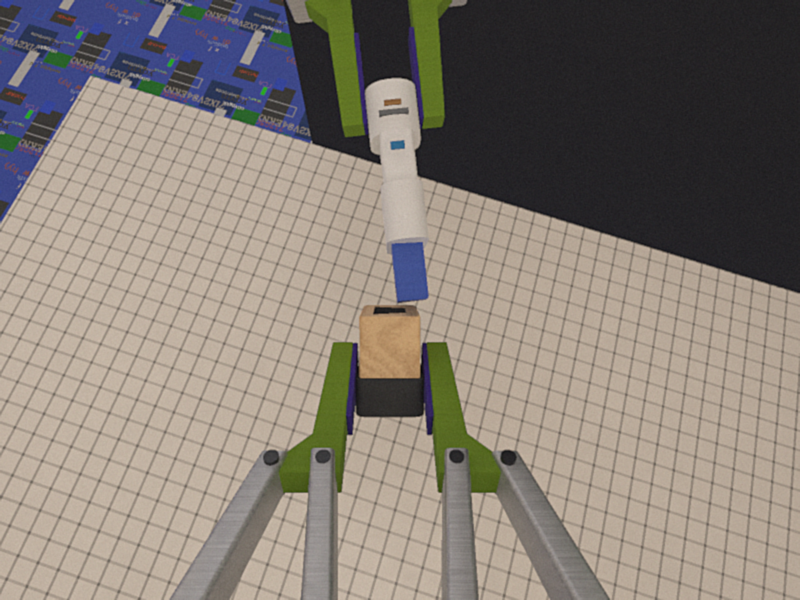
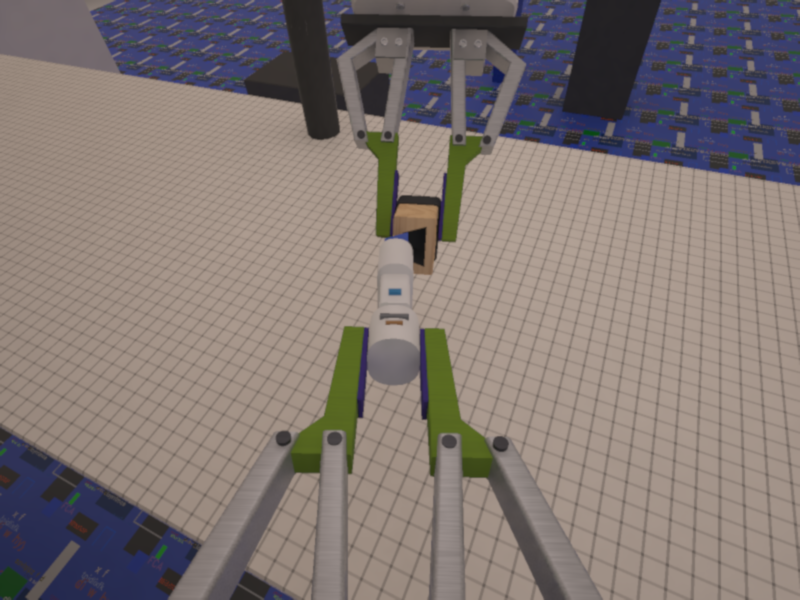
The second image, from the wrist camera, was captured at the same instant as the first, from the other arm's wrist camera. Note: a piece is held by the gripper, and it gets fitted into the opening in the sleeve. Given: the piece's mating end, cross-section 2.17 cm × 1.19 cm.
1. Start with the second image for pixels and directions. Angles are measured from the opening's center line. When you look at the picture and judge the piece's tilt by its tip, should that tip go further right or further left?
The tip should go further right.
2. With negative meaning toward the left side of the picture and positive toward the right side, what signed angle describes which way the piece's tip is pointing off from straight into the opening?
-7.8°
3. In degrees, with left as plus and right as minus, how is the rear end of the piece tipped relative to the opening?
-7.8°
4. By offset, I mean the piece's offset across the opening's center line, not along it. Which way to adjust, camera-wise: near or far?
Near.
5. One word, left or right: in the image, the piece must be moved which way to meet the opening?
right
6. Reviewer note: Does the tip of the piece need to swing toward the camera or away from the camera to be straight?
The tip needs to swing 8.0° away from the camera.
